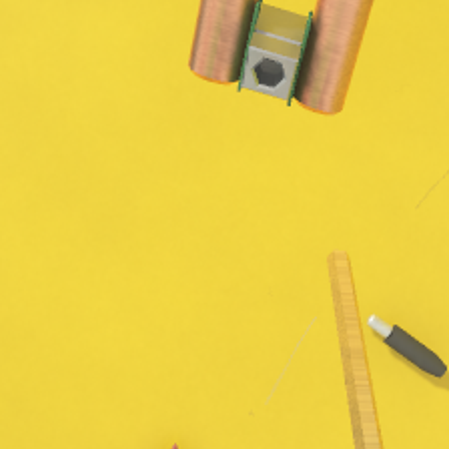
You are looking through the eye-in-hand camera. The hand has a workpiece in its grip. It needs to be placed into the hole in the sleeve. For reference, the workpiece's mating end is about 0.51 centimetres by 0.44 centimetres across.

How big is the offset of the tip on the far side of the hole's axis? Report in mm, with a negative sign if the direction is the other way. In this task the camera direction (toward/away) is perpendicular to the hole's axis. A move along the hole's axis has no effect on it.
35

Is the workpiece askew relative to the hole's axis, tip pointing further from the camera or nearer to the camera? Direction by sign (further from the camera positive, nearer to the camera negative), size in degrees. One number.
0

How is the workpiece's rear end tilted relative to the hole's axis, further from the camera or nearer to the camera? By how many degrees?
0°

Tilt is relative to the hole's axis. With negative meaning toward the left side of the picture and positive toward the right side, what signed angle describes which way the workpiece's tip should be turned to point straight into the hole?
+9°

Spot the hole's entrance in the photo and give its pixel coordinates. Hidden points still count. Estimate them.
x=268, y=74

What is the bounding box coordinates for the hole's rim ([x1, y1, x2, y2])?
[254, 60, 283, 88]

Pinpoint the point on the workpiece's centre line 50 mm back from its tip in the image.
x=366, y=428

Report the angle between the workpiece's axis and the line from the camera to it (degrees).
37°

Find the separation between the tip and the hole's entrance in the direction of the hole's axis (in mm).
6 mm

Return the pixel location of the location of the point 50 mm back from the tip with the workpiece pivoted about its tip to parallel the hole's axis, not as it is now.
x=323, y=423

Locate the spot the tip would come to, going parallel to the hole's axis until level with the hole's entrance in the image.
x=339, y=242
